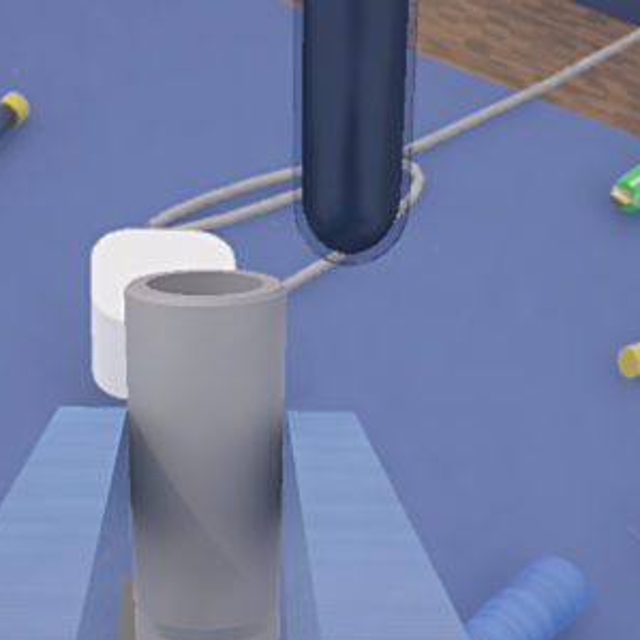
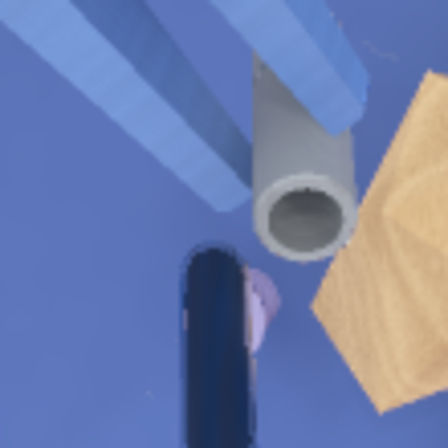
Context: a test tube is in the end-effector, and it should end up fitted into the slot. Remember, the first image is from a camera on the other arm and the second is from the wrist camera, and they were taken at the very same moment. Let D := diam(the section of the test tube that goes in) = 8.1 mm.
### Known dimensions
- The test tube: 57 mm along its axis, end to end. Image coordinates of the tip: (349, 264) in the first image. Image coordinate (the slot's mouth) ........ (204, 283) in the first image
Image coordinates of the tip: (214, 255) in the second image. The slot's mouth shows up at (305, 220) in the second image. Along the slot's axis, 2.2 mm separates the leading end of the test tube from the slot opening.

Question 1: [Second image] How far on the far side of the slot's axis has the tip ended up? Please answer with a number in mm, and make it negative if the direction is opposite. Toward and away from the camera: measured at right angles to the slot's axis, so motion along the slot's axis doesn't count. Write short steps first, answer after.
The second image: tip at (214, 255), slot at (305, 220)
The first image: tip at (349, 264), slot at (204, 283)
Let g be the gap along the axis, d the offset away from the second image's camera, and s the offset to the right in the second image
s ≈ -10.8 mm
In the second image it looks 3.4 mm out along the axis: 0.58 g + 0.81 d + 0.04 s = 3.4
In the first image it looks 1.3 mm out along the axis: 0.98 g + 0.15 d + 0.13 s = 1.3
Solving: g = 2.3 mm, d = 3.1 mm
So: 3.1

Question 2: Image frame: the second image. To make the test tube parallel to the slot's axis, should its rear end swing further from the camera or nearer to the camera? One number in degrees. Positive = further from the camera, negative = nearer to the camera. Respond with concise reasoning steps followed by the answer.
Tip at (214, 255)
30 mm back along its center line: (218, 430)
If it were straight, that would be at (211, 430)
The difference has a component of 0.1 px further from the camera
At about 7.06 px/mm, that's 0.1 / 7.06 = 0.0 mm
Its rear end leans asin(0.0 / 30) = 0° that way
So: 0
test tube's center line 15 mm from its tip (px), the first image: (355, 31)
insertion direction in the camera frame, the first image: [0.00, 0.92, 0.40]
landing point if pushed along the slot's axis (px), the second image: (214, 244)
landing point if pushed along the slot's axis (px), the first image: (348, 295)

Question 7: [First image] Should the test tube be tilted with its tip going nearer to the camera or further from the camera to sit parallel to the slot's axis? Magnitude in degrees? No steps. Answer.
further, 1 degree

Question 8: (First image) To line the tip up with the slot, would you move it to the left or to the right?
left

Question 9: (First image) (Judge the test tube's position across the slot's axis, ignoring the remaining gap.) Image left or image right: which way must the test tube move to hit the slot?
Image left
